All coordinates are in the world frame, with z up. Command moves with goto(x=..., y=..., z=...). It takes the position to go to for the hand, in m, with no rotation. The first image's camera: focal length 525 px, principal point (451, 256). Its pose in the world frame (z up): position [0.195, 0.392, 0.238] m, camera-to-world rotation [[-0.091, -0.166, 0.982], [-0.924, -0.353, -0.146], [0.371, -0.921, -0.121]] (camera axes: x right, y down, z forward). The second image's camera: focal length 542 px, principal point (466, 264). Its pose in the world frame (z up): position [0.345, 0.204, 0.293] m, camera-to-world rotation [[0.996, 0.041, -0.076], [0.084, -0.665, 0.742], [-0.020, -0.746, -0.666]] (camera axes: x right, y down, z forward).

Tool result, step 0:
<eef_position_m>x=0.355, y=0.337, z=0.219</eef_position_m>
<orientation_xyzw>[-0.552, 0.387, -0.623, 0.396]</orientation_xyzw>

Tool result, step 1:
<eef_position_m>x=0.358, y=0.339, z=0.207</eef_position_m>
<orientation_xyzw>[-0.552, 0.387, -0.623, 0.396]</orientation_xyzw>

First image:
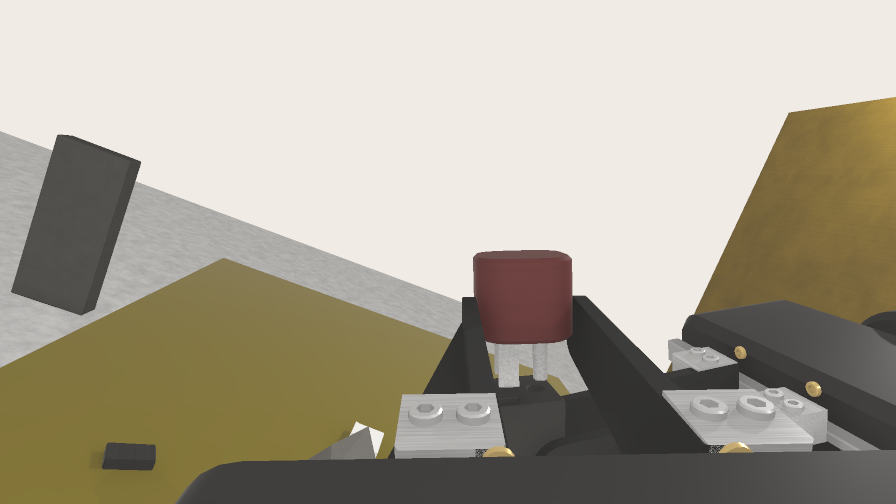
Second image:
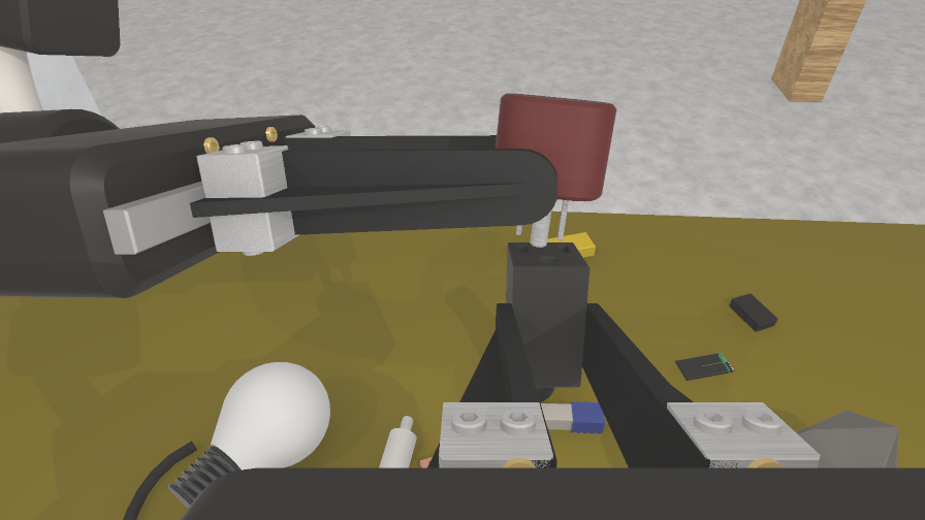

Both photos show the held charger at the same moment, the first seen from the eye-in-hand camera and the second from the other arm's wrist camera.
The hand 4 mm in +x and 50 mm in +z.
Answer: goto(x=0.362, y=0.339, z=0.257)

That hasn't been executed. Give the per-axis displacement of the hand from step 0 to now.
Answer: x=0.003, y=0.002, z=-0.012

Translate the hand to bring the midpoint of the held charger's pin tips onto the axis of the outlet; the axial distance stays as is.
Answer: goto(x=0.360, y=0.340, z=0.207)
